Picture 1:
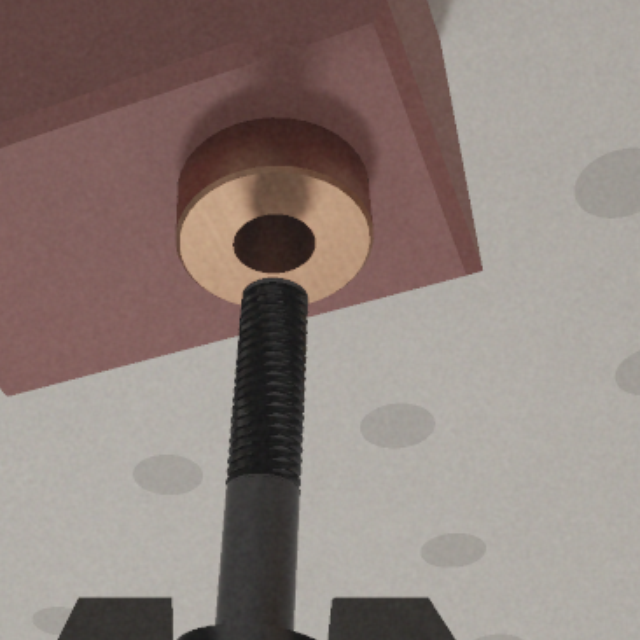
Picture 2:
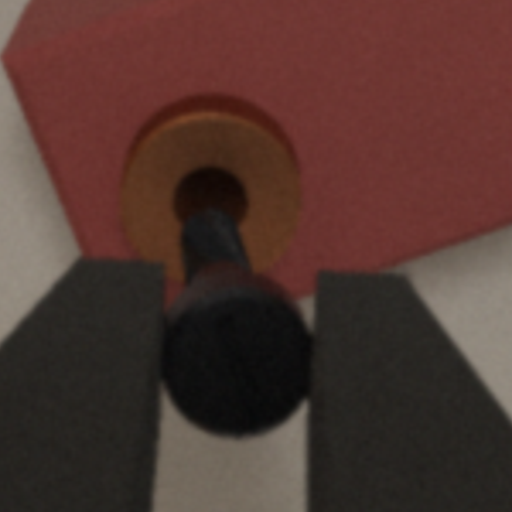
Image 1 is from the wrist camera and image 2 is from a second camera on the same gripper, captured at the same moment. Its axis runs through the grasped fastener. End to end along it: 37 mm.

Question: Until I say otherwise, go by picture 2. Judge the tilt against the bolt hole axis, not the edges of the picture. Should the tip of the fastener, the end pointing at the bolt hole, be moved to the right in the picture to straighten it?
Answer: Yes

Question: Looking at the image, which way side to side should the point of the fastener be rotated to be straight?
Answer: Right

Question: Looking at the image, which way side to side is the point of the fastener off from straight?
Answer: Left

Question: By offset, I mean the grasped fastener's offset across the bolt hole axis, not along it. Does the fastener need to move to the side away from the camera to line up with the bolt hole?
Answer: No

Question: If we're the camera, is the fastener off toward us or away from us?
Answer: away from us

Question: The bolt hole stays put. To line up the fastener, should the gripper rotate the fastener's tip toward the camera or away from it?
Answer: Rotate the tip 7° toward the camera.

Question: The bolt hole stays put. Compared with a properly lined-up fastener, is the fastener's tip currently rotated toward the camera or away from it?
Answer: The tip is rotated 7° away from the camera.
